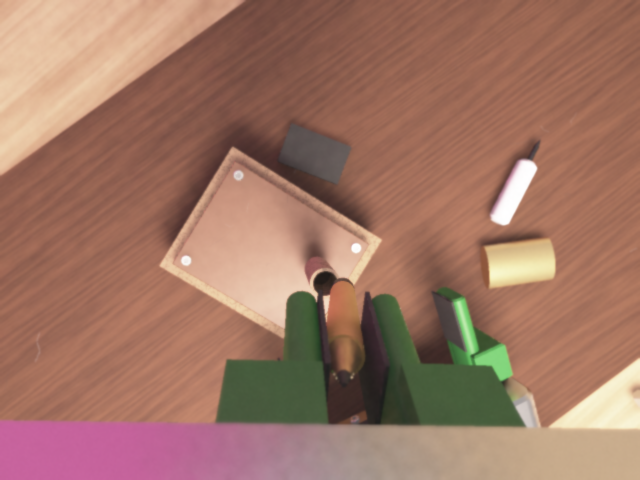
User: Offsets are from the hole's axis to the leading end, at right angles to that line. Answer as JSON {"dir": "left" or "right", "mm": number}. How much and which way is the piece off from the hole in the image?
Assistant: {"dir": "right", "mm": 6}

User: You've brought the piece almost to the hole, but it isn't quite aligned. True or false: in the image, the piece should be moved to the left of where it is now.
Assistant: True

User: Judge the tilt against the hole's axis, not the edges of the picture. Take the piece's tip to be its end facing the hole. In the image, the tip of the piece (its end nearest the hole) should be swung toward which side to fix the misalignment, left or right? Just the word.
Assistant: left

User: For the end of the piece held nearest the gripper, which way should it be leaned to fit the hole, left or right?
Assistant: right
